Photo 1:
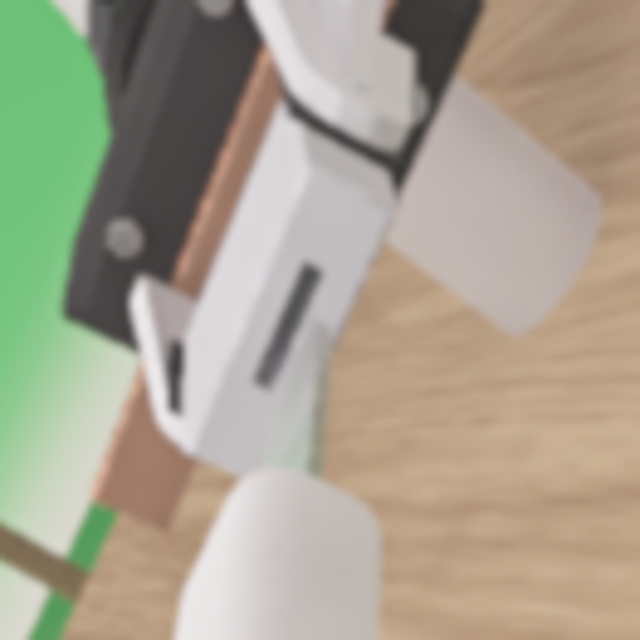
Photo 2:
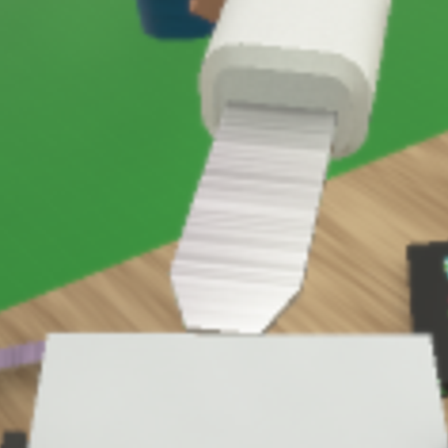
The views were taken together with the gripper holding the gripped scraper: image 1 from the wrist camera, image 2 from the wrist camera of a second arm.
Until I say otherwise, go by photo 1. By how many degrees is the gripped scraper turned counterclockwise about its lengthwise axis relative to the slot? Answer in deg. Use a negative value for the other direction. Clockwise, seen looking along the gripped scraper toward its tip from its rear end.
0

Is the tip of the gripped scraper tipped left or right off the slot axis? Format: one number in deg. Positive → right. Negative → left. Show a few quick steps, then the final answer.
Tip at (303, 346)
50 mm back along its center line: (277, 602)
If it were straight, that would be at (329, 535)
The difference has a component of 60.9 px left
At about 10.87 px/mm, that's 60.9 / 10.87 = 5.6 mm
Its rear end leans asin(5.6 / 50) = 6° that way, so its tip points right
So: 6

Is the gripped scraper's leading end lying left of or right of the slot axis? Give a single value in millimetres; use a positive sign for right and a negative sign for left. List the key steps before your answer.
Tip at (303, 346), slot at (287, 327)
Gap along the axis ≈ 7.7 mm
Pushed straight in, it lands at (300, 323)
Its miss has a component of 13.1 px right
Scale that way ≈ 8.68 px/mm
Offset = 13.1 / 8.68 = 1.5 mm
So: 1.5

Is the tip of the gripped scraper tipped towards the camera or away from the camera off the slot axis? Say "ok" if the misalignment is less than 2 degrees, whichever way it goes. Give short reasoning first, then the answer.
Tip at (303, 346)
50 mm back along its center line: (277, 602)
If it were straight, that would be at (329, 535)
The difference has a component of 62.8 px away from the camera
At about 10.44 px/mm, that's 62.8 / 10.44 = 6.0 mm
Its rear end leans asin(6.0 / 50) = 7° that way, so its tip points towards the camera
So: Towards

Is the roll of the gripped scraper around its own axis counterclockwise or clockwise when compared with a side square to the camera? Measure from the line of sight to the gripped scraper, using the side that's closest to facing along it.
Clockwise
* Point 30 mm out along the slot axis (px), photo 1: (299, 425)
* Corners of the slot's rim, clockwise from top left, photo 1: (304, 259), (325, 270), (271, 392), (250, 382)
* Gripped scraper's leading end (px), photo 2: (222, 333)
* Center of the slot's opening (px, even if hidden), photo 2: (232, 373)
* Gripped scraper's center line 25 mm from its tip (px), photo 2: (260, 194)
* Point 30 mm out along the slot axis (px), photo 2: (233, 202)
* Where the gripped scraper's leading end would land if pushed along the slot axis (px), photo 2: (221, 382)

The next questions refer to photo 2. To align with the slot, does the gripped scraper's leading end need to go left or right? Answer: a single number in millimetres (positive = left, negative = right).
-1.0

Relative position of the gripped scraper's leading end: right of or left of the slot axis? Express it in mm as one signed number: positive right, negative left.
-1.0
